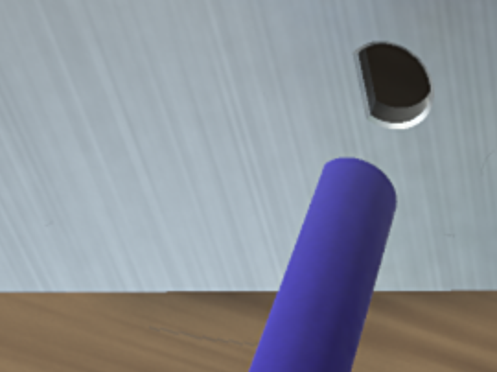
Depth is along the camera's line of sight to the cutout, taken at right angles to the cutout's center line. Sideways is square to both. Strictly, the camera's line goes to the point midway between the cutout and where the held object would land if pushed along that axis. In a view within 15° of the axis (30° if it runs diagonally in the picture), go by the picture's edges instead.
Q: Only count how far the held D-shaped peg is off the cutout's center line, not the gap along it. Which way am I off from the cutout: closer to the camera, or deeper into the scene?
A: Closer to the camera.
